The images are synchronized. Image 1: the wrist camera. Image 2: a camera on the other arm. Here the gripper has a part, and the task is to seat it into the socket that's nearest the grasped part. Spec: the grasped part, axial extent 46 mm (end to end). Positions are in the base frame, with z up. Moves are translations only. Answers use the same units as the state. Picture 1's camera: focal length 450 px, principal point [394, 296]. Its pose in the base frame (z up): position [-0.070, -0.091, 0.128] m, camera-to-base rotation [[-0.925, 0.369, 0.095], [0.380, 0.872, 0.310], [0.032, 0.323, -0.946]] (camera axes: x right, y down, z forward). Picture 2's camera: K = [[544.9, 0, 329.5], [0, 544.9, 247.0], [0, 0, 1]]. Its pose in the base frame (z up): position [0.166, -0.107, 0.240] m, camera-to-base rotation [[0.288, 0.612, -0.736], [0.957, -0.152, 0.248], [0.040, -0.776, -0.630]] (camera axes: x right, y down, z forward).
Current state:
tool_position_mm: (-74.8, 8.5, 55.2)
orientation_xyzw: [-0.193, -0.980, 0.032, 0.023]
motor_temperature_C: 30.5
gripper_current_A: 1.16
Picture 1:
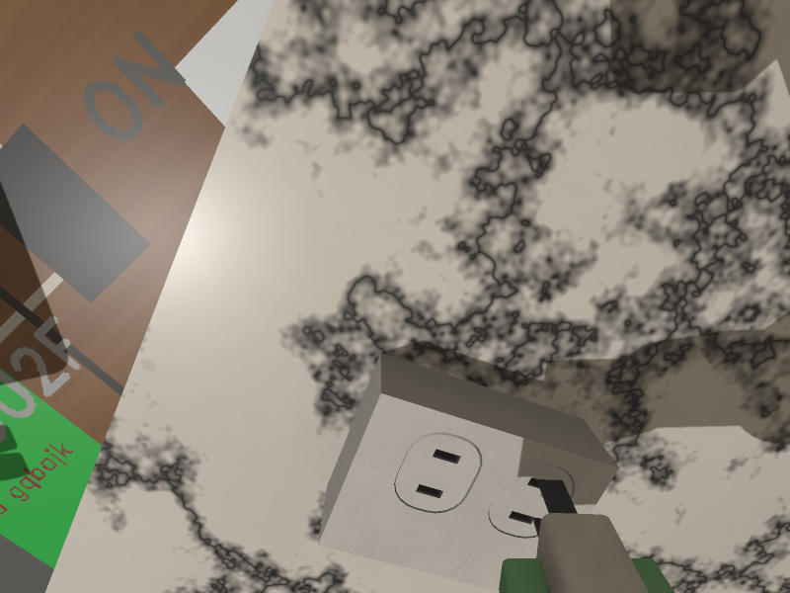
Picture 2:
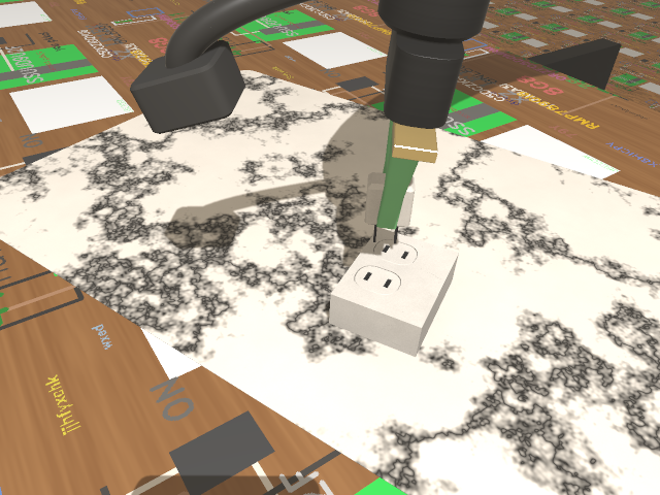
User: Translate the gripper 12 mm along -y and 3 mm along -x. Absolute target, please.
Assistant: (-77.8, -3.5, 55.2)
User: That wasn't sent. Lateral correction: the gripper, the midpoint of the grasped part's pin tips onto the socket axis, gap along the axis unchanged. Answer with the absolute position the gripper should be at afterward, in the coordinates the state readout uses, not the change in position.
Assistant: (-70.8, 15.1, 55.2)
